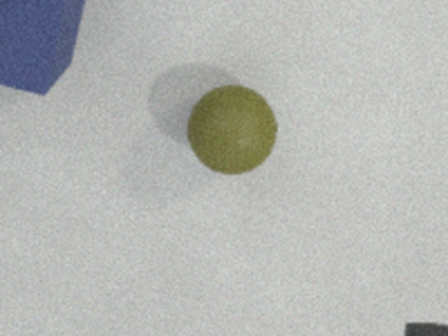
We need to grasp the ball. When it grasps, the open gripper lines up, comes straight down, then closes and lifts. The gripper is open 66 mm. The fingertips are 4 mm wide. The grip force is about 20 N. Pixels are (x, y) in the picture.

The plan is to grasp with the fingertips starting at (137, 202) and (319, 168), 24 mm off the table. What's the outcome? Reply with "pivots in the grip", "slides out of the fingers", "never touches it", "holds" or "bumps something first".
never touches it
